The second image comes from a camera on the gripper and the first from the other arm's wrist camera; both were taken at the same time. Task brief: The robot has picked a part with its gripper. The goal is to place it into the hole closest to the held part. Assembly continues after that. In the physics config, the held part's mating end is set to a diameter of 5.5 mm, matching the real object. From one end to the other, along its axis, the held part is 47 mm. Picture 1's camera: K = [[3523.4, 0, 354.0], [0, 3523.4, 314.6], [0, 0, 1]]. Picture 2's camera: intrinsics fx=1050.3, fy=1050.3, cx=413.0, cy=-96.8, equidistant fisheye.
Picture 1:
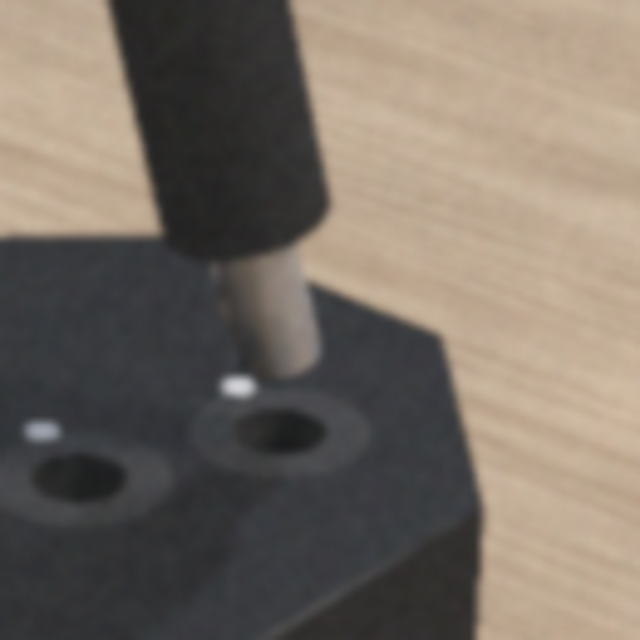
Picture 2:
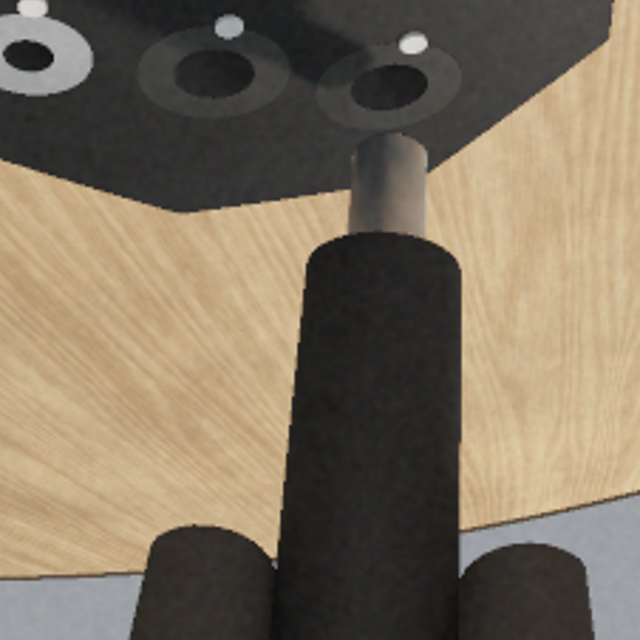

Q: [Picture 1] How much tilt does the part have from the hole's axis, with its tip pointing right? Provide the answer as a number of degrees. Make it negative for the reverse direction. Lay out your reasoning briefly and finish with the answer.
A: Tip at [278, 366]
20 mm back along its center line: [217, 86]
If it were straight, that would be at [285, 72]
The difference has a component of 66.9 px left
At about 16.79 px/mm, that's 66.9 / 16.79 = 4.0 mm
Its back end leans asin(4.0 / 20) = 12° that way, so its tip points right
So: +12
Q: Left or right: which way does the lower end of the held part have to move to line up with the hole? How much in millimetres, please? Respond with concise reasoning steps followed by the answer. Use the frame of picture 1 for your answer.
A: Tip at [278, 366], hole at [279, 432]
Gap along the axis ≈ 5.2 mm
Pushed straight in, it lands at [277, 438]
Its miss has a component of 1.9 px left
Scale that way ≈ 15.83 px/mm
Offset = 1.9 / 15.83 = 0.1 mm
So: 0.1 mm right
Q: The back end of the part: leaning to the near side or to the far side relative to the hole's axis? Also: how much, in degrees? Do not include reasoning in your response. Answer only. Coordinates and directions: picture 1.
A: 4 degrees to the near side
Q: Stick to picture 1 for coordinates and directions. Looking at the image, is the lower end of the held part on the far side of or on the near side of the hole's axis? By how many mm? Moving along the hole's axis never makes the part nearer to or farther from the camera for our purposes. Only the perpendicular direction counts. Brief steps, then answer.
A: Picture 1: tip at [278, 366], hole at [279, 432]
Picture 2: tip at [390, 147], hole at [389, 87]
Let g be the gap along the axis, d the offset away from picture 1's camera, and s the offset to the right in picture 1
s ≈ -0.1 mm
In picture 1 it looks 4.1 mm out along the axis: 0.87 g + 0.5 d = 4.1
In picture 2 it looks 4.5 mm out along the axis: 0.82 g - 0.36 d + 0.44 s = 4.5
Solving: g = 5.2 mm, d = -0.8 mm
So: 0.8 mm to the near side
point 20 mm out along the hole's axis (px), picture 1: [285, 145]
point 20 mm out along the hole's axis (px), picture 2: [432, 323]
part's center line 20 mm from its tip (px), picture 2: [377, 390]
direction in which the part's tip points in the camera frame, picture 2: [0.03, -0.63, 0.78]
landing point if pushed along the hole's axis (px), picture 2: [380, 92]
